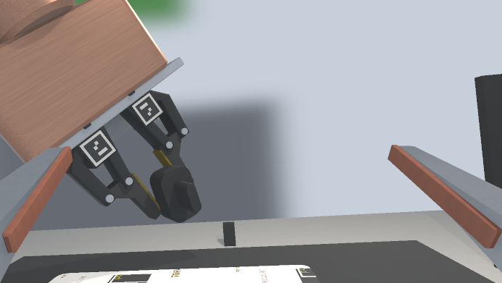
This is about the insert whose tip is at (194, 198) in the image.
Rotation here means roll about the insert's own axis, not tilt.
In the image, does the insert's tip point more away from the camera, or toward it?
Toward
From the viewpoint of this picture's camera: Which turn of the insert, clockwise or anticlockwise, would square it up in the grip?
Anticlockwise
